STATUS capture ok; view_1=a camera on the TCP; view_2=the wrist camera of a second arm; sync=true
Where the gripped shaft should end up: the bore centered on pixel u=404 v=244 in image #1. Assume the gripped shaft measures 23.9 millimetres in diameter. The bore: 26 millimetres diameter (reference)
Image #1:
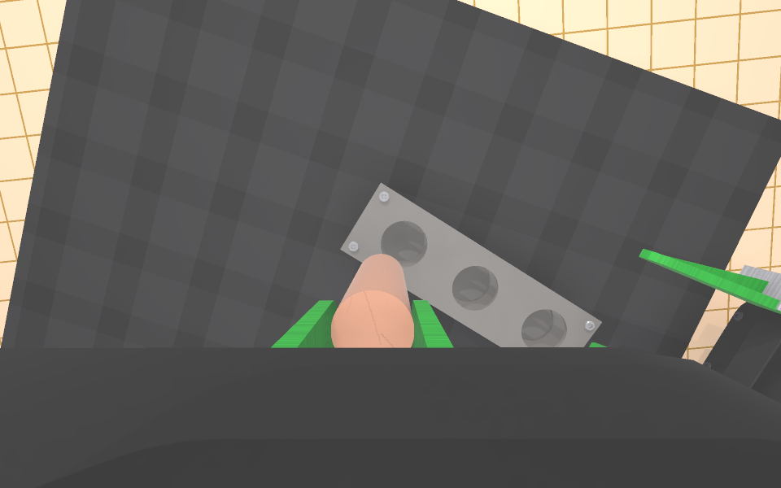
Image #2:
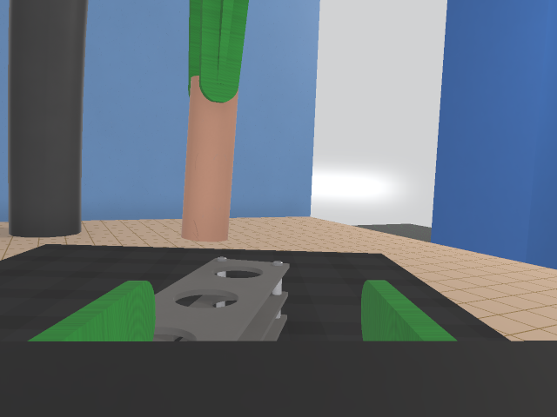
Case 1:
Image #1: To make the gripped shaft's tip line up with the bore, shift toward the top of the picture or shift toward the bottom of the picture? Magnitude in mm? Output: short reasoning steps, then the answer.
Tip at (380, 276), bore at (404, 244)
Gap along the axis ≈ 15.8 mm
Pushed straight in, it lands at (381, 270)
Its miss has a component of 25.9 px toward the bottom of the picture
Scale that way ≈ 1.77 px/mm
Offset = 25.9 / 1.77 = 14.6 mm
=> up, 14.6 mm

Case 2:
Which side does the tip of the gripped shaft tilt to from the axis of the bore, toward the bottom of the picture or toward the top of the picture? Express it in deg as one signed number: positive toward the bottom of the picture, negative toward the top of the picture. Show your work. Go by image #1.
Tip at (380, 276)
50 mm back along its center line: (376, 303)
If it were straight, that would be at (375, 308)
The difference has a component of 5.3 px toward the top of the picture
At about 2.6 px/mm, that's 5.3 / 2.6 = 2.0 mm
Its rear end leans asin(2.0 / 50) = 2° that way, so its tip points toward the bottom of the picture
=> 2
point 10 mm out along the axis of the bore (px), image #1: (404, 247)
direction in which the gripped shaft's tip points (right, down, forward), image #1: [0.00, -0.10, 1.00]
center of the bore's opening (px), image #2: (237, 271)
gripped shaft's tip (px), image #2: (204, 237)
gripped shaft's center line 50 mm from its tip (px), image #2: (211, 140)
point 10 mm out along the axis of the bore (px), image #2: (238, 252)
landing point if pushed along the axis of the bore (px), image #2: (204, 267)
